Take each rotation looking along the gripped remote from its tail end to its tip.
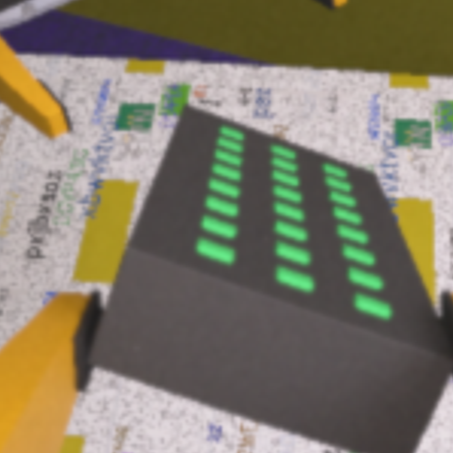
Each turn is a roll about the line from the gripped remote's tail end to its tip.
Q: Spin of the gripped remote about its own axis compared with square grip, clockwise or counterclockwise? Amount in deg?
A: Clockwise, 20°
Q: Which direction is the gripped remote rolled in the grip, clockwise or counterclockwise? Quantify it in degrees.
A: Clockwise, 20°
